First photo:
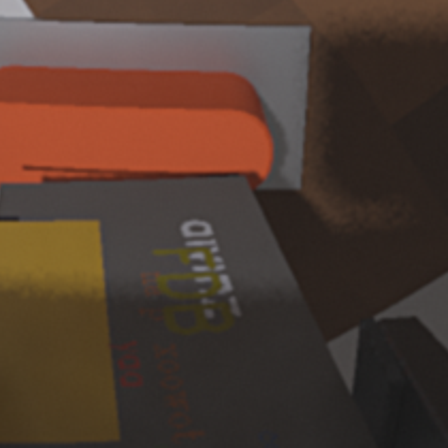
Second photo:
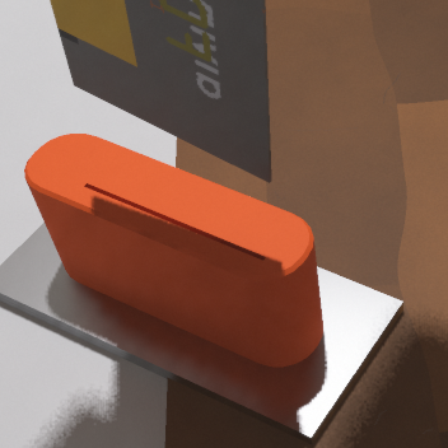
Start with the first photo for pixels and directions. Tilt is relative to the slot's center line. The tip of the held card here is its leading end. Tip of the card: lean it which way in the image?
Right
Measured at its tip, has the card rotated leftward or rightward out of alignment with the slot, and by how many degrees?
Leftward, 9°
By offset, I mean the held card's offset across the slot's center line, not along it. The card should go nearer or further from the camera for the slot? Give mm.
Further, 7.1 mm.
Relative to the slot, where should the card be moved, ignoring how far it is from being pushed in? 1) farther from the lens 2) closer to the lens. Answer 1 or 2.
1
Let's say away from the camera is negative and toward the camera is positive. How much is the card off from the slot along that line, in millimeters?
+7.1 mm
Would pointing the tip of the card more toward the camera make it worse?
Yes
